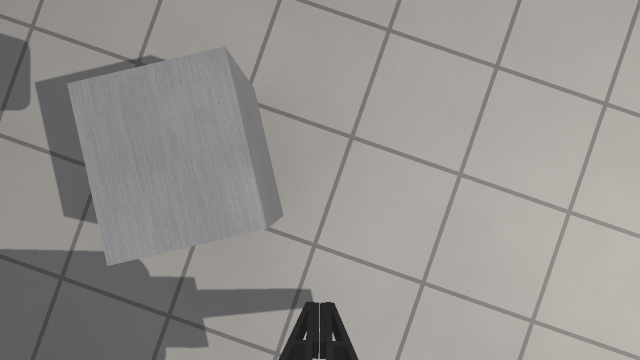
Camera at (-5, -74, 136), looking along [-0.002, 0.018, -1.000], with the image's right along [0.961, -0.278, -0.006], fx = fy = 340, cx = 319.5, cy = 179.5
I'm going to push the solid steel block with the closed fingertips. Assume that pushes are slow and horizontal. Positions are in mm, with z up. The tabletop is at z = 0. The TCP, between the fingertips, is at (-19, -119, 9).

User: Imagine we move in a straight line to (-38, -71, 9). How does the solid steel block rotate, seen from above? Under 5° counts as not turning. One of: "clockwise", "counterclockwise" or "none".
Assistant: none

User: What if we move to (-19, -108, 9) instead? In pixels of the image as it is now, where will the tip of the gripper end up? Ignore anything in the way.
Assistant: (312, 283)

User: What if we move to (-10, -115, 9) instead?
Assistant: (341, 292)
